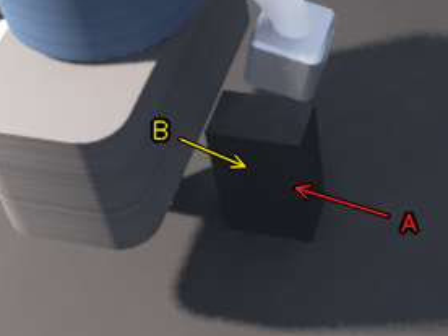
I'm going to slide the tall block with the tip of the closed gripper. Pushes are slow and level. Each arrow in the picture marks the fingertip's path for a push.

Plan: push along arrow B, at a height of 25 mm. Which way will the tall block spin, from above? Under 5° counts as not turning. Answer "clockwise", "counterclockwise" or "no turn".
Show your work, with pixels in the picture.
The push goes from (180, 138) to (244, 166).
In the picture, it goes mostly right.
The center of mass is at (268, 168). Projected to the push's height, it's at (270, 176).
The push's line passes through the center of mass.
Pushing right, through the center of mass, slides it with almost no turn.
Answer: no turn
